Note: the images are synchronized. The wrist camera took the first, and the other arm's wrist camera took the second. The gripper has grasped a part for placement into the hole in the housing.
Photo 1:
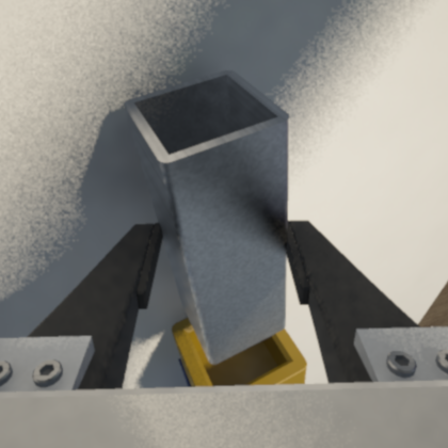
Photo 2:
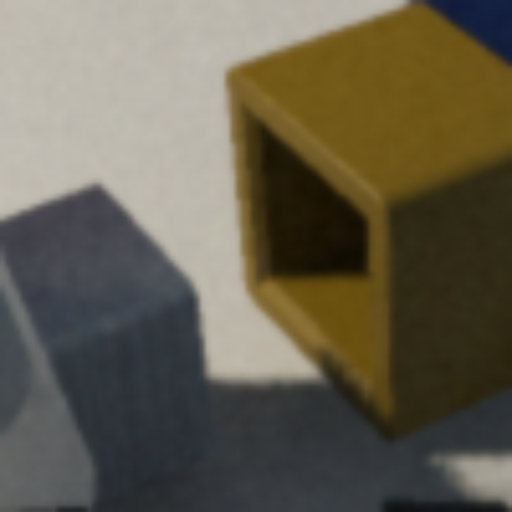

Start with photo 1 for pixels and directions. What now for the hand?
It's lined up and straight, so push it straight in.

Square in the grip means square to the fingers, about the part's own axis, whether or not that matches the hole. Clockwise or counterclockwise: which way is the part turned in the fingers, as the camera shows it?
counterclockwise

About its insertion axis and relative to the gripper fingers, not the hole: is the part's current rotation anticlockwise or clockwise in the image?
anticlockwise
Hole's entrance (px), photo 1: (235,344)
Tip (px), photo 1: (231,312)
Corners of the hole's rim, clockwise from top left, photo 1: (187,330), (250,300), (287,359), (218,397)
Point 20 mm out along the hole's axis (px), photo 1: (232,318)
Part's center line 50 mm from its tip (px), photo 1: (217,217)
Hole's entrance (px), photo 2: (307,254)
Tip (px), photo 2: (155,316)
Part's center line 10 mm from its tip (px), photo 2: (90,343)
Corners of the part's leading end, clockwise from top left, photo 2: (94,175), (198,287), (218,459), (119,341)
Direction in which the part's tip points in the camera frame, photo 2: [0.87, -0.37, 0.33]
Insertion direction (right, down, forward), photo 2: [0.87, -0.37, 0.33]
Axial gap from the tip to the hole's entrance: 24.2 mm
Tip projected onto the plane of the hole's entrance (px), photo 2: (307,255)
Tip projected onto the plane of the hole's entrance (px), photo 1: (235,344)
